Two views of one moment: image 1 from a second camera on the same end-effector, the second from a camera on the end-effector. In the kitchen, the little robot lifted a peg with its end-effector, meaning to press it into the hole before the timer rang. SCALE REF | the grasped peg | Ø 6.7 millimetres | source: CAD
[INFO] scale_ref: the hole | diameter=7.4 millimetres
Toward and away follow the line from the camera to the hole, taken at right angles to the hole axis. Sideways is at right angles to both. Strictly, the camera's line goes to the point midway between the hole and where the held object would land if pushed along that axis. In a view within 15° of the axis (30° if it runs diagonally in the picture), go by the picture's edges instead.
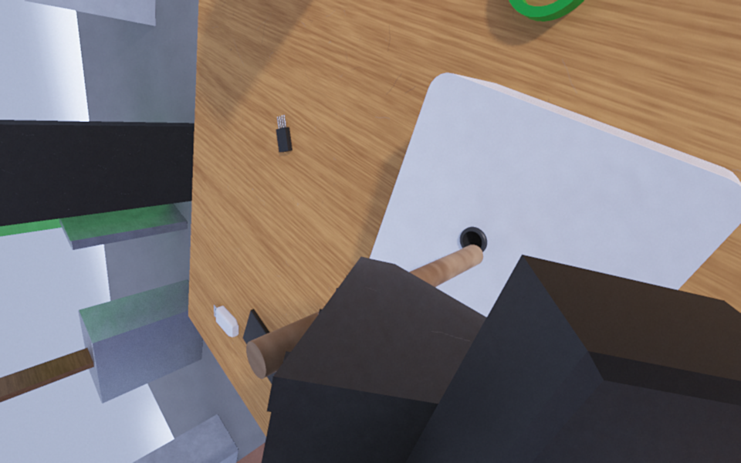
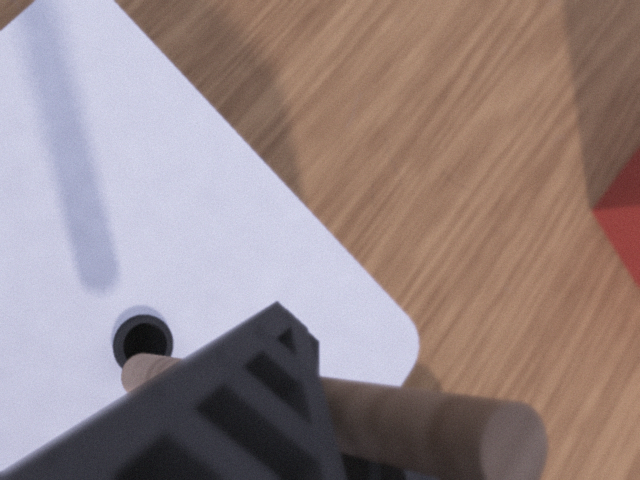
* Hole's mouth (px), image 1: (472, 241)
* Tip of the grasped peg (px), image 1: (473, 255)
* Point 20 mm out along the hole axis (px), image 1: (440, 255)
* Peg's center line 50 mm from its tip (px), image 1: (362, 308)
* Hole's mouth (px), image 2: (145, 345)
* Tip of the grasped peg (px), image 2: (142, 375)
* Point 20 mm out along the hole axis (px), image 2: (194, 354)
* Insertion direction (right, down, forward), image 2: [-0.53, 0.05, 0.85]
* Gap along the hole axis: 8 mm
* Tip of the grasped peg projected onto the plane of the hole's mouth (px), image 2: (125, 371)
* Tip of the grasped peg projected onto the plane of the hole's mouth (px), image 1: (484, 249)
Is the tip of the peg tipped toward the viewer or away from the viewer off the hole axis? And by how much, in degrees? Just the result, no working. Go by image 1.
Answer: Toward, 1°
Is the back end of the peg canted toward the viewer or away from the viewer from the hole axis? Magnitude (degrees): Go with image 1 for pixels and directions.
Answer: Away, 1°
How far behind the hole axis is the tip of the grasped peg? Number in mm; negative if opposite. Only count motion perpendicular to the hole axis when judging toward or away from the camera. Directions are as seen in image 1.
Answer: -3
